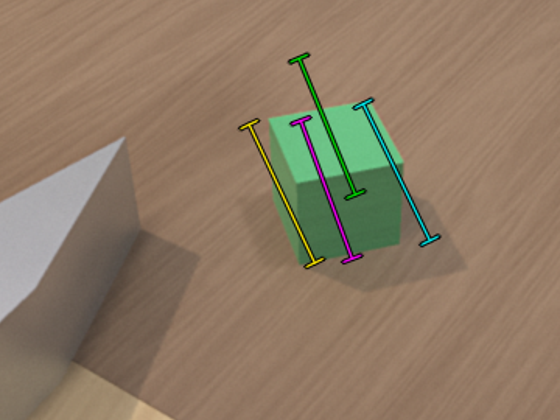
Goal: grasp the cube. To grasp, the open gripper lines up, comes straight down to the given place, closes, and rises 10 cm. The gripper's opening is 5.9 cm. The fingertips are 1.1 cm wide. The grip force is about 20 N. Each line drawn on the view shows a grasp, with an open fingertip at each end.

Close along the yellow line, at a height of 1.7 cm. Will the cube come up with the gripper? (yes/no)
yes
